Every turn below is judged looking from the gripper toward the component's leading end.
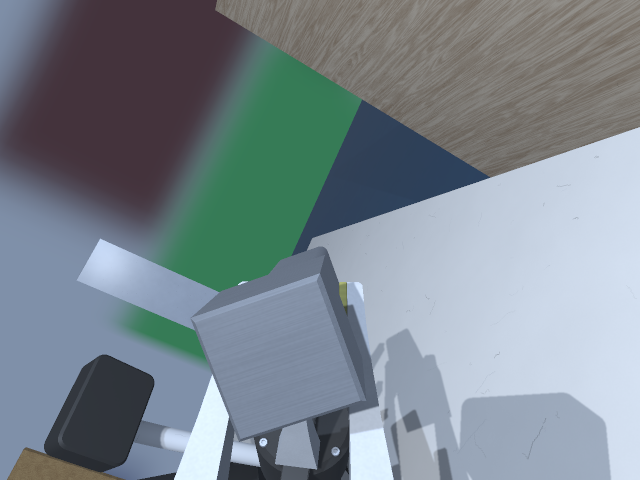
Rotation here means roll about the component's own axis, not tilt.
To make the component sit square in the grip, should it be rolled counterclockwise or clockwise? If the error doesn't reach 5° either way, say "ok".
Clockwise
